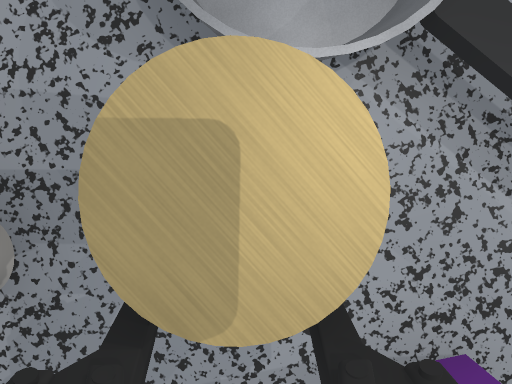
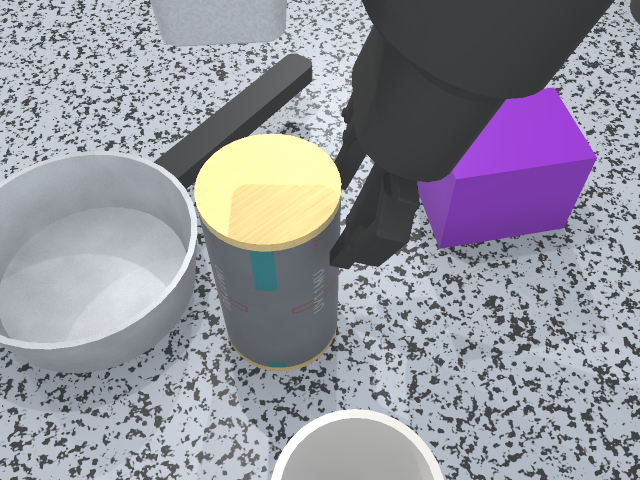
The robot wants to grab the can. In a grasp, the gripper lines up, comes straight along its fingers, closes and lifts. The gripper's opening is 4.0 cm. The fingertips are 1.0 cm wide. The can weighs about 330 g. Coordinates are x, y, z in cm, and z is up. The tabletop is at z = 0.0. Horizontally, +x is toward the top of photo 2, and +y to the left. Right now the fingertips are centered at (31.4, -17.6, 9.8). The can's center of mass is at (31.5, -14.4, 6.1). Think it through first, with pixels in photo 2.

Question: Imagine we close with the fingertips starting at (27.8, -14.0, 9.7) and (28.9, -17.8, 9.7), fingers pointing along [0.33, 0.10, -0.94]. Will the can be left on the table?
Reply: Open fingertips: (257, 285) and (342, 263)
Their height above the table: 9.7 cm
Way in: clear.
The fingers overlap it by 0.8 cm from their tips.
They meet a corner or a slope.
That's too steep for friction to hold.
Answer: Yes
